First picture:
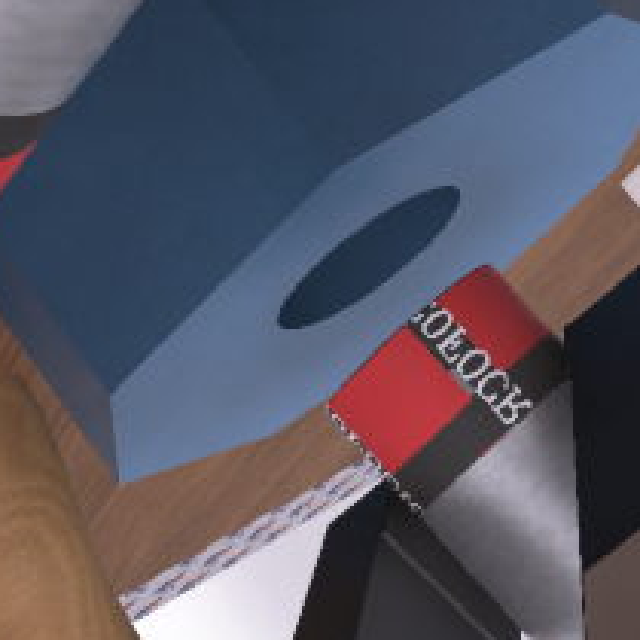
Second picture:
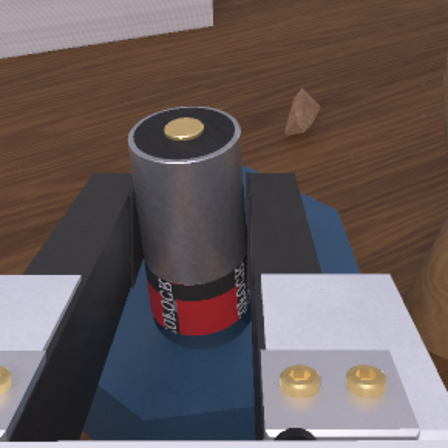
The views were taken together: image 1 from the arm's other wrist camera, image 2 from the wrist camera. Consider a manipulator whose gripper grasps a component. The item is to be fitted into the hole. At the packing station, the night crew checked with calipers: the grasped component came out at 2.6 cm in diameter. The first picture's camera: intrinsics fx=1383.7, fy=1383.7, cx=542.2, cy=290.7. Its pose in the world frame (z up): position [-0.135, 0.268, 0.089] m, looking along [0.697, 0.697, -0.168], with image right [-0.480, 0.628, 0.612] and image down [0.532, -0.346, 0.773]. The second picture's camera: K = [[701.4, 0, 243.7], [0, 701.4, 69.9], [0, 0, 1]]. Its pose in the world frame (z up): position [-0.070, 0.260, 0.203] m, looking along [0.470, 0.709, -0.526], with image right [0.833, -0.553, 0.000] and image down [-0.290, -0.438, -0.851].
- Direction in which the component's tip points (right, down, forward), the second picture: [0.05, 0.91, 0.42]
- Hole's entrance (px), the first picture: (371, 259)
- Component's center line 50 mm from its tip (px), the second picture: (184, 131)
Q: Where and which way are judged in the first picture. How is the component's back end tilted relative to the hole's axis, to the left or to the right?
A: Right
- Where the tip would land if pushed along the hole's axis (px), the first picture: (347, 257)
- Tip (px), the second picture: (200, 298)
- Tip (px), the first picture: (407, 336)
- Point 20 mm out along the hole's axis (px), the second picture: (201, 254)
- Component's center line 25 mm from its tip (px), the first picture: (550, 493)
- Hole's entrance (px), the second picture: (203, 306)
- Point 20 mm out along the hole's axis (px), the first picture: (467, 384)
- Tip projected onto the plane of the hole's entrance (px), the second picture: (201, 329)
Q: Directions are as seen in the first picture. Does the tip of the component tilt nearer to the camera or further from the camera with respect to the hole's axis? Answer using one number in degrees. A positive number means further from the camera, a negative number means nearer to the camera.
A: -6
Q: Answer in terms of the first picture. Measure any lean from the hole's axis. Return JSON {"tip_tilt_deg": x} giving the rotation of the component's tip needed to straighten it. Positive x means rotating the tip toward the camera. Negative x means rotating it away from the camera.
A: {"tip_tilt_deg": -6}
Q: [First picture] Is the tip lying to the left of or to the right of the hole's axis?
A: Left
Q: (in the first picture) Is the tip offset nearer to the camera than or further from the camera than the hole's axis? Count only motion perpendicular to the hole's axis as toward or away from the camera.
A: Nearer
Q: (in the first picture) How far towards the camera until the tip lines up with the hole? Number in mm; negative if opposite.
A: -7.3
